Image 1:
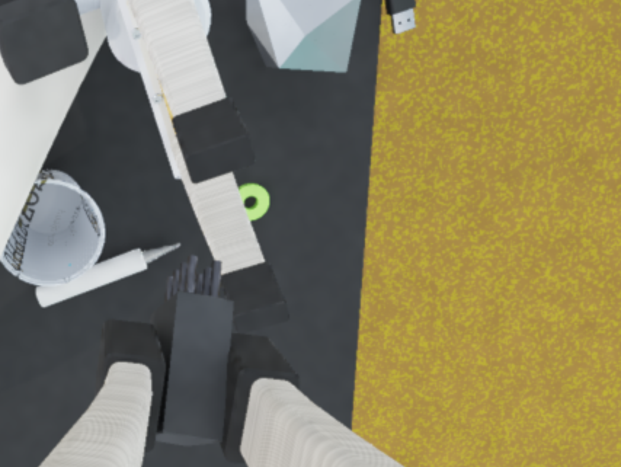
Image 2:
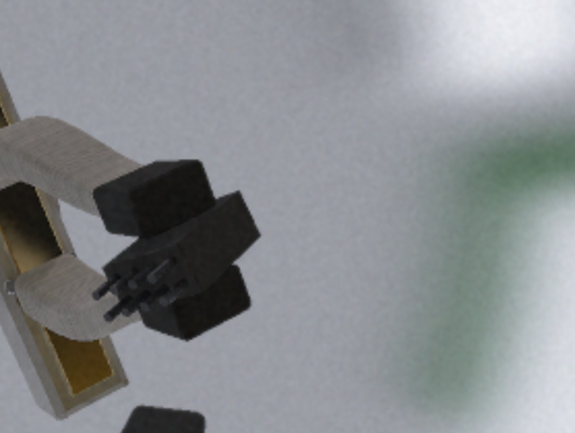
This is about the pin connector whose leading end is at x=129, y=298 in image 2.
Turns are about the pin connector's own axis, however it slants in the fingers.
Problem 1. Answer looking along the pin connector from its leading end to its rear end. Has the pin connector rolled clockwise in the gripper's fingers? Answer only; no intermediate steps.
no
